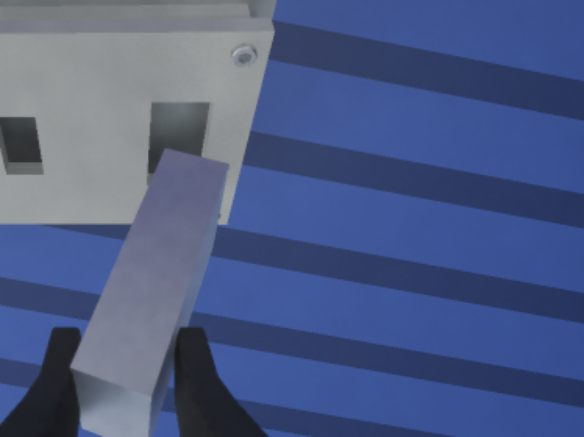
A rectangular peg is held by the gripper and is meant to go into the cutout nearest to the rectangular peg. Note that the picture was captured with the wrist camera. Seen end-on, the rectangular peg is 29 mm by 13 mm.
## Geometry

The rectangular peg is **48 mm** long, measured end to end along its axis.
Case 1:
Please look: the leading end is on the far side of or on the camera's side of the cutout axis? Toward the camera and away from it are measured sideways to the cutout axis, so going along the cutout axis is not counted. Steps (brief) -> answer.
Leading end at (190, 201), cutout at (177, 147)
Gap along the axis ≈ 25.1 mm
Pushed straight in, it lands at (183, 120)
Its miss has a component of 26.4 px towards the camera
Scale that way ≈ 2.82 px/mm
Offset = 26.4 / 2.82 = 9.4 mm
Answer: Camera's side

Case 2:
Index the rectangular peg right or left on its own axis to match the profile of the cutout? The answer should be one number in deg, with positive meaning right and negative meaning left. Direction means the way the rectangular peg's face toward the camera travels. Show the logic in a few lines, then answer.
Across its leading end, its midline runs from (162, 194) to (220, 209)
Matched to the cutout, that would run from (162, 193) to (220, 210)
So it's rolled about 1° left
Answer: 1

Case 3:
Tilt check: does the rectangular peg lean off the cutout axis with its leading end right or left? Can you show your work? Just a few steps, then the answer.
Leading end at (190, 201)
30 mm back along its center line: (146, 320)
If it were straight, that would be at (203, 330)
The difference has a component of 55.1 px left
At about 5.44 px/mm, that's 55.1 / 5.44 = 10.1 mm
Its back end leans asin(10.1 / 30) = 20° that way, so its leading end points right
Answer: Right

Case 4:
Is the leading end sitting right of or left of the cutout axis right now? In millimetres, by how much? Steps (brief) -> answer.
Leading end at (190, 201), cutout at (177, 147)
Gap along the axis ≈ 25.1 mm
Pushed straight in, it lands at (183, 120)
Its miss has a component of 7.8 px right
Scale that way ≈ 4.07 px/mm
Offset = 7.8 / 4.07 = 1.9 mm
Answer: 1.9 mm right
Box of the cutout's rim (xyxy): [146, 102, 214, 185]
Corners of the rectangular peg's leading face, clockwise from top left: (165, 147), (229, 163), (212, 247), (159, 232)
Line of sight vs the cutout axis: 47 degrees
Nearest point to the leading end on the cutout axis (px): (184, 227)
